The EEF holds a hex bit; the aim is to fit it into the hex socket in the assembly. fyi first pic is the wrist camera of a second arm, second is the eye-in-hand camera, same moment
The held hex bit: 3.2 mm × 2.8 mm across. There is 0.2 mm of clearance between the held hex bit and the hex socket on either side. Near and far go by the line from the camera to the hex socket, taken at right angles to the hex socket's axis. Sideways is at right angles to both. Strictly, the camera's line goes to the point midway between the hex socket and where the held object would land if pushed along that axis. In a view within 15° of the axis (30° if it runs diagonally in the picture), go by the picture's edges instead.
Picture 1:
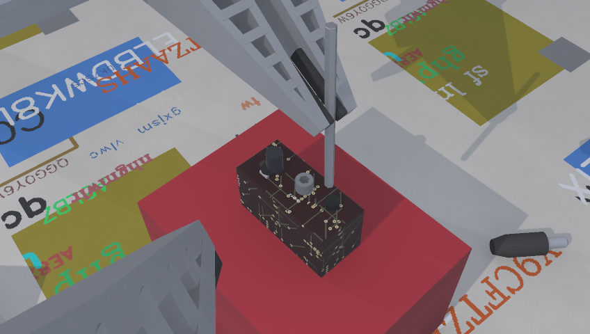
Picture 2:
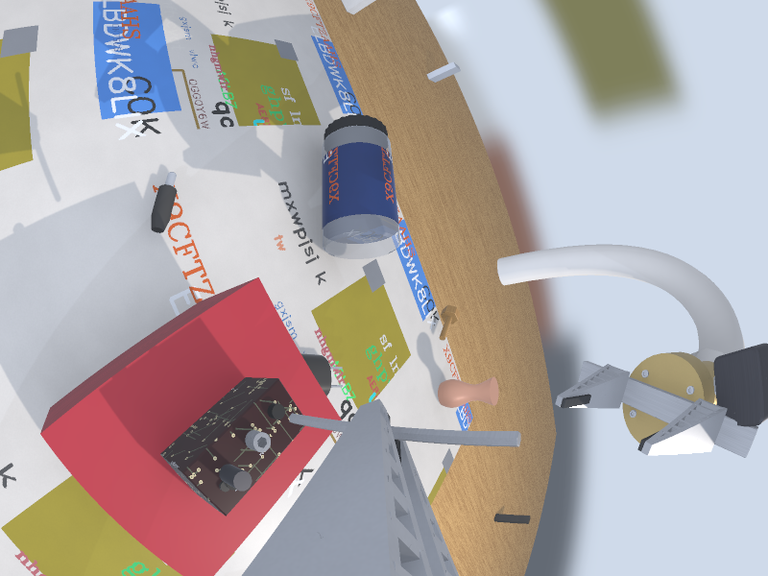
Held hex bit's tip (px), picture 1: x=329, y=184
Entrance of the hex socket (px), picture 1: x=304, y=179
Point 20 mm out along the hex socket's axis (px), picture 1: x=304, y=140
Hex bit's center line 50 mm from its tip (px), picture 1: x=330, y=69
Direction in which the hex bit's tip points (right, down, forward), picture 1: [0.04, 0.63, 0.78]
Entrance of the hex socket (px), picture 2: x=262, y=442
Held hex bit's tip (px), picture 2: x=292, y=418
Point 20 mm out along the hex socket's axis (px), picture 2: x=305, y=454
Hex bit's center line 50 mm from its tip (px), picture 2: x=450, y=437
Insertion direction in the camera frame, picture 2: [-0.80, 0.19, 0.57]
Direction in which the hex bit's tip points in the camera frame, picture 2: [-0.81, 0.16, 0.57]
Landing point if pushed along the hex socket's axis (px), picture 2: x=281, y=416
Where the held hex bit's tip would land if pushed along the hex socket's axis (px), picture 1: x=328, y=195
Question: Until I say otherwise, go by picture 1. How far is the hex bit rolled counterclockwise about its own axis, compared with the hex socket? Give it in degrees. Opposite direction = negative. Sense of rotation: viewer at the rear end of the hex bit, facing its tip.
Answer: 0
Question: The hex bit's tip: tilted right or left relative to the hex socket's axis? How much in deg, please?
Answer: Right, 1°
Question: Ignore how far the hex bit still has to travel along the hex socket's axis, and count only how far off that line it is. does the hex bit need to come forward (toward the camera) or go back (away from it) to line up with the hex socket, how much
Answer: back, 6 mm
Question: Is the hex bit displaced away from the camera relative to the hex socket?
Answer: No
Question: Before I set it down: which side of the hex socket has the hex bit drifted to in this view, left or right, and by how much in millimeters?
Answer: Right, 8 millimeters
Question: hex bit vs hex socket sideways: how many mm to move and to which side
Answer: 8 mm, left
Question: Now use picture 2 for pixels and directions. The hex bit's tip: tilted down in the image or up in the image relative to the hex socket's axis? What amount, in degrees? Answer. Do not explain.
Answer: Up, 1°
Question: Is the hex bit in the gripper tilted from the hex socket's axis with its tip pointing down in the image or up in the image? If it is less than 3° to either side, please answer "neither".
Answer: neither
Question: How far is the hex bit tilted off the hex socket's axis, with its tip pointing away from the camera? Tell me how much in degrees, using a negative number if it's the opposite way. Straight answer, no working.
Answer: -1
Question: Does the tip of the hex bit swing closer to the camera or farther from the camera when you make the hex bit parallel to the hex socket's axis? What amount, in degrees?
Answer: Farther, 1°
